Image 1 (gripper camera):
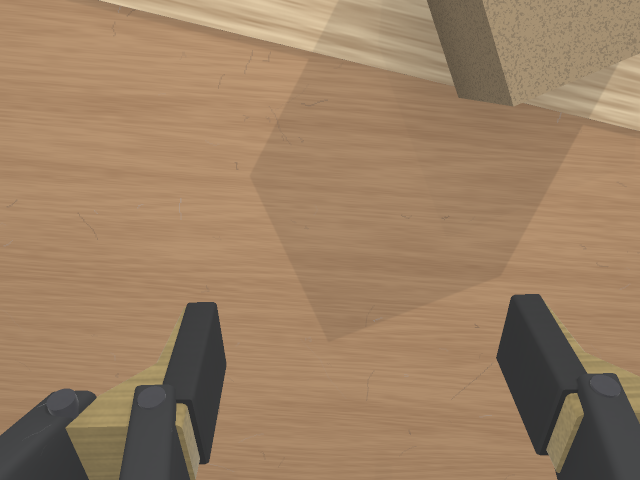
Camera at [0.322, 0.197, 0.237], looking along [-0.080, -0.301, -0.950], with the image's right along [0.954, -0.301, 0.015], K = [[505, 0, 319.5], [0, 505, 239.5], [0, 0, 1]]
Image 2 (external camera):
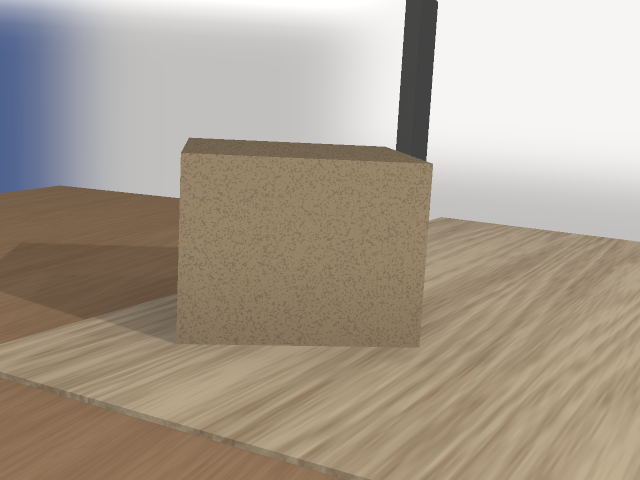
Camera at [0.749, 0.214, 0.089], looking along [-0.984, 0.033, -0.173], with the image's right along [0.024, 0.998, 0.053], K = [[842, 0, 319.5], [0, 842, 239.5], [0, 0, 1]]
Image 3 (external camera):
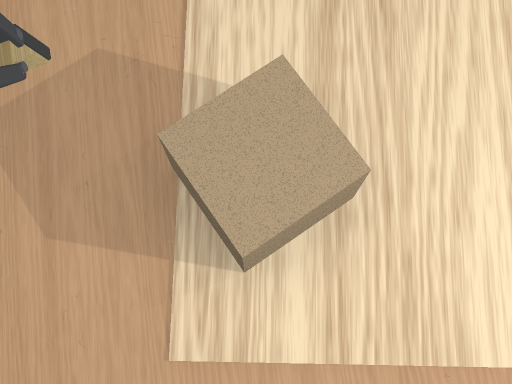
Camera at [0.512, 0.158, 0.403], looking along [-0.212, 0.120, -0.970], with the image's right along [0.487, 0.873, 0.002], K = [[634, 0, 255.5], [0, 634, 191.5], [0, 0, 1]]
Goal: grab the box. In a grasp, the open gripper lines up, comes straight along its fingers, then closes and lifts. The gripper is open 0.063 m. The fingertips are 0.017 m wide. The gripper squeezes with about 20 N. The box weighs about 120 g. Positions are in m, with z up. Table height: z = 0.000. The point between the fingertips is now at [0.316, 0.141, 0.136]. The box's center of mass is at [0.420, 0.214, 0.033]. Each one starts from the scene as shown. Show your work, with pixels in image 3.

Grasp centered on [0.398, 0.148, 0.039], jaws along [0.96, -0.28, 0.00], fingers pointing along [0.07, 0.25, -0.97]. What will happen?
Open fingertips: [136, 136] and [156, 236]
Their height above the table: 0.039 m
Way in: clear.
Between the pads: nothing. They close 0.008 m to the side of it.
Answer: The fingers miss it, and close on air.

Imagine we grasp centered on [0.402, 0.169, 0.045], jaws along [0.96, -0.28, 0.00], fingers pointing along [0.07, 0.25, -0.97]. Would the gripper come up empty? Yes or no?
Open fingertips: [170, 123] and [191, 223]
Their height above the table: 0.045 m
Way in: clear.
The fingers overlap it by 0.022 m from their tips.
They meet a corner or a slope.
That's too steep for friction to hold.
Answer: Yes
